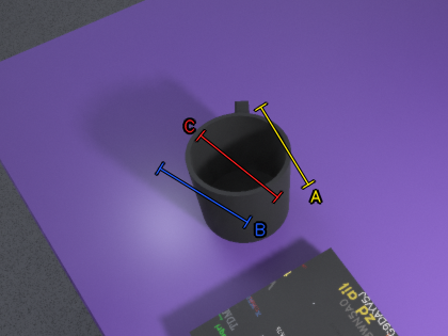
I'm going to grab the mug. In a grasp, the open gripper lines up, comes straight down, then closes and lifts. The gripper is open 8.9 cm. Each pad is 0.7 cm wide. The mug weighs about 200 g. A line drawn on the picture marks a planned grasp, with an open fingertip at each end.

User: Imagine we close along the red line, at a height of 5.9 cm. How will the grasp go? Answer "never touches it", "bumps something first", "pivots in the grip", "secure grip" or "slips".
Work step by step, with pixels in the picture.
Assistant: Open fingertips: [200, 135] and [277, 197]
Way in: clear.
The fingers overlap it by 1.7 cm from their tips.
Width at the pads: 8.0 cm
Once gripped, the pads press on it head-on.
Weight: about 200 g
Center of mass: [243, 179], 0.6 cm horizontally from the middle of where it's gripped
The pads can hold that.
Answer: secure grip
